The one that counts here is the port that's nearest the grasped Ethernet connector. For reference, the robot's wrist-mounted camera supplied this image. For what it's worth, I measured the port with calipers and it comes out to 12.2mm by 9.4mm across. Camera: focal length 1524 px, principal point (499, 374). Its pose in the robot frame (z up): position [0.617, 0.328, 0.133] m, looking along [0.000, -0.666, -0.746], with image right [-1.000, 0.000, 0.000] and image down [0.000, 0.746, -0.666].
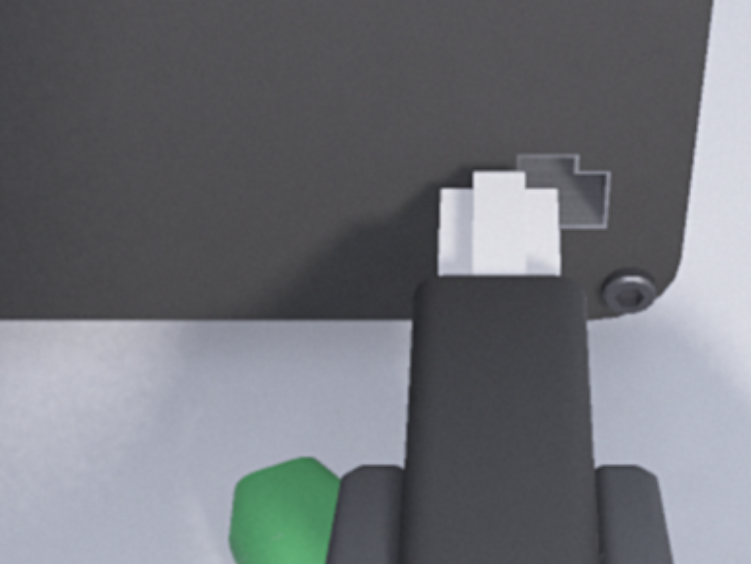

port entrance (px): (546, 199)
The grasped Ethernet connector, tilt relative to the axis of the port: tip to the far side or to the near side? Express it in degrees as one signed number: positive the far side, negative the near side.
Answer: 0
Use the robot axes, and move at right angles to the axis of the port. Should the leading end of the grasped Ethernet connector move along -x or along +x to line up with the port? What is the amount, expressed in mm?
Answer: -x, 4.9 mm
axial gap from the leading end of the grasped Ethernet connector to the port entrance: 2.6 mm
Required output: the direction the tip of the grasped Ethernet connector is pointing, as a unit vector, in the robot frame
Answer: [0.00, -1.00, 0.00]
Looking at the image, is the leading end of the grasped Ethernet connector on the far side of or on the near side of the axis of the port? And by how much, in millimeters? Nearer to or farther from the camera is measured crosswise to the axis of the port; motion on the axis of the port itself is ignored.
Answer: near side, 0.9 mm
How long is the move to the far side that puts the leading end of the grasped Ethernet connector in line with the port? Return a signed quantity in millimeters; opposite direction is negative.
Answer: 0.9
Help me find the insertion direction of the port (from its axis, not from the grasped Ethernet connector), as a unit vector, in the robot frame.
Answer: [0.00, -1.00, 0.00]
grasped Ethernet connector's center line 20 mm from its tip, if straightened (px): (499, 355)
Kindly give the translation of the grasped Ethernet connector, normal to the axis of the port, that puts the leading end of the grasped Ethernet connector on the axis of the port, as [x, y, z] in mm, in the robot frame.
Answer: [-4.9, 0.0, -0.8]
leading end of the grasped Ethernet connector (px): (499, 211)
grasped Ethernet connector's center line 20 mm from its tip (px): (499, 355)
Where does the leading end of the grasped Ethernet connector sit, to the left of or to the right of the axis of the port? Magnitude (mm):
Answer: left, 4.9 mm
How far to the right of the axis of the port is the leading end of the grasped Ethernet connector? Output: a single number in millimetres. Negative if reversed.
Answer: -4.9
